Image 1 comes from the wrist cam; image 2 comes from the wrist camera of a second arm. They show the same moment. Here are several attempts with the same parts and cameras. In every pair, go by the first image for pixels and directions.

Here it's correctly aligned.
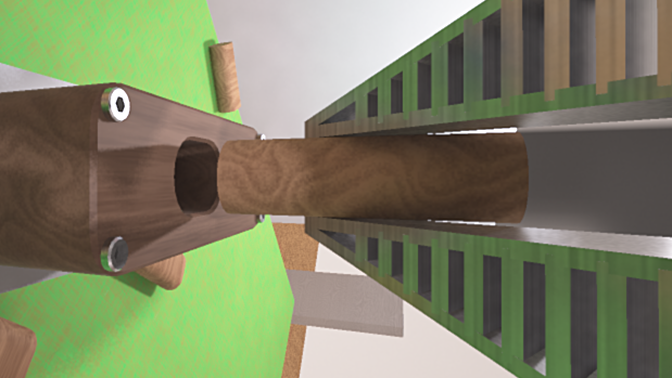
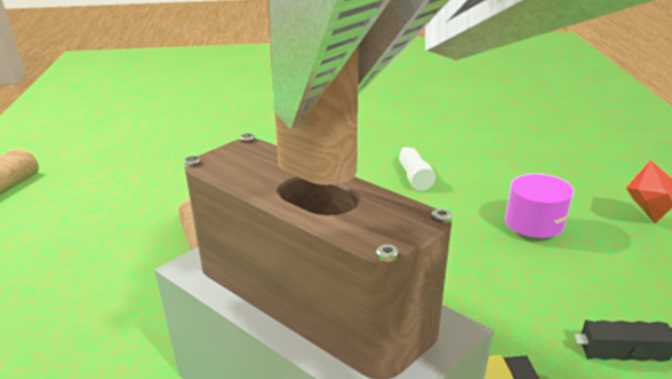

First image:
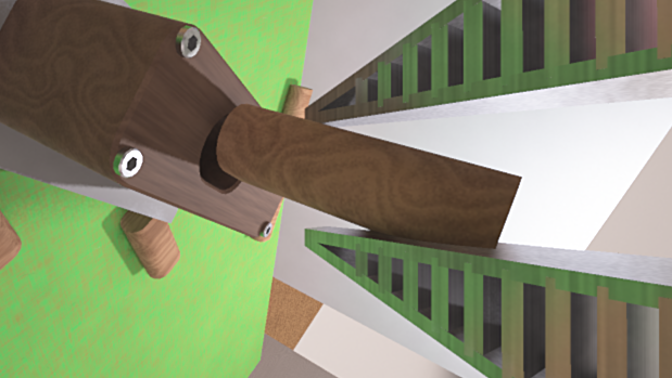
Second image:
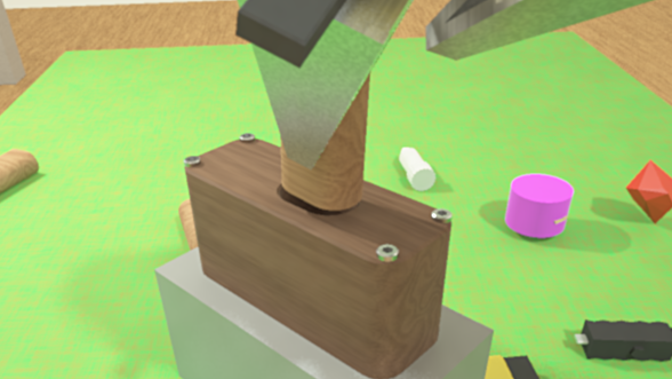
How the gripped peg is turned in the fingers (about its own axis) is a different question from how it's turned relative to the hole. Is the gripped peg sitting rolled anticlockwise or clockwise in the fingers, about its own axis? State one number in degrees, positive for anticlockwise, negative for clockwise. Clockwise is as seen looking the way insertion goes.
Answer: -15

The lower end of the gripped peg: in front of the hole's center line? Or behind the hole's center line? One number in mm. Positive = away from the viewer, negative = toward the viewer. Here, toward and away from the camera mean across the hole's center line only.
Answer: -5

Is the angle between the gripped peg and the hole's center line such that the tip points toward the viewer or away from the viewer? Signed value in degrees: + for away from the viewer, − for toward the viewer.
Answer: 4

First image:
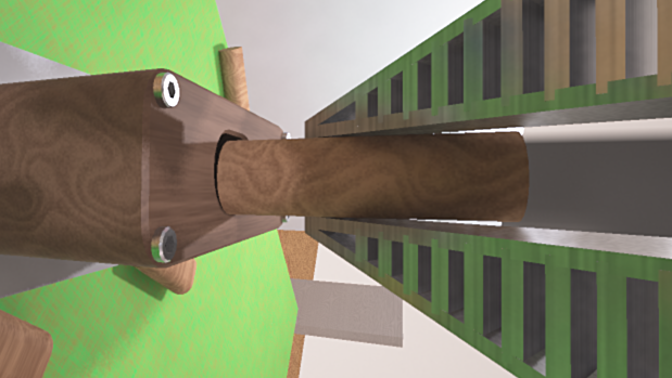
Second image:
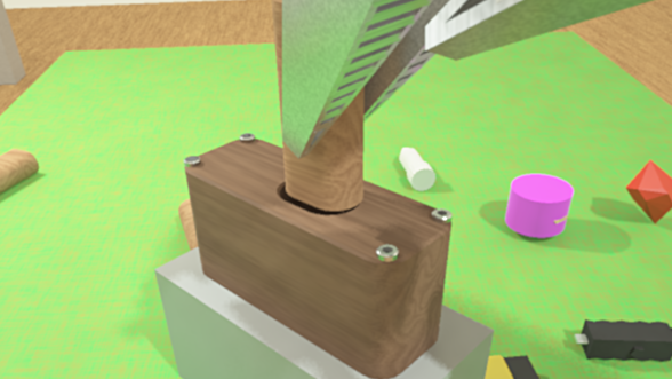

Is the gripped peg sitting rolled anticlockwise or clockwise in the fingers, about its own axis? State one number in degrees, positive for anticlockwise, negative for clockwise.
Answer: 0

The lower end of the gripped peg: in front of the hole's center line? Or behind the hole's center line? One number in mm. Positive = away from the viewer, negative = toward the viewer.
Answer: -1

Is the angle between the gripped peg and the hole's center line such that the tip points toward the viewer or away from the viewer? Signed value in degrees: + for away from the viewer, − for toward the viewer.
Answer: 0

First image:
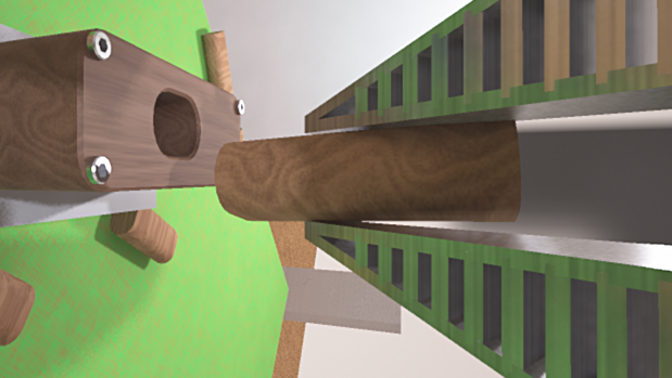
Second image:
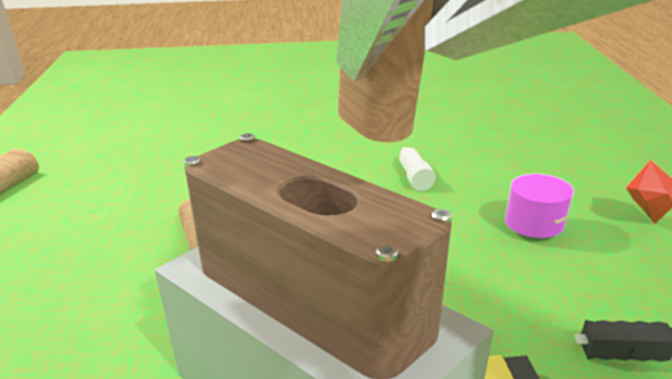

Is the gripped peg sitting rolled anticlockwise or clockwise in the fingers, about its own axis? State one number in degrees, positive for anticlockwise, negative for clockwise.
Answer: -15

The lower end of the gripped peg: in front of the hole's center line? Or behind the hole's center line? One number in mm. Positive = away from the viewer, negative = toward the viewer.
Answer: -12

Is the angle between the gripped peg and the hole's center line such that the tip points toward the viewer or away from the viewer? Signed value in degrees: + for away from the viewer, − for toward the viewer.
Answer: 7

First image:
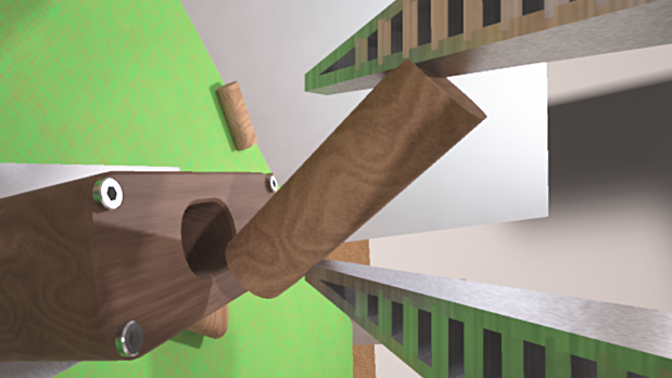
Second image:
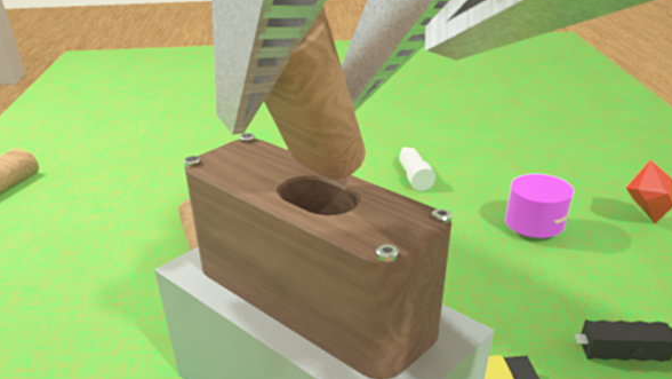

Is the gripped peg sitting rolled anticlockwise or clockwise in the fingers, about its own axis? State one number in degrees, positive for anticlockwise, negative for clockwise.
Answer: 11

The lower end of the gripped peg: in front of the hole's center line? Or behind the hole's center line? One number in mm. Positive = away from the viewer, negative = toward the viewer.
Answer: 5

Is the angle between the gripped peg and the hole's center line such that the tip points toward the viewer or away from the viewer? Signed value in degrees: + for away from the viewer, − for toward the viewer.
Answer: 17
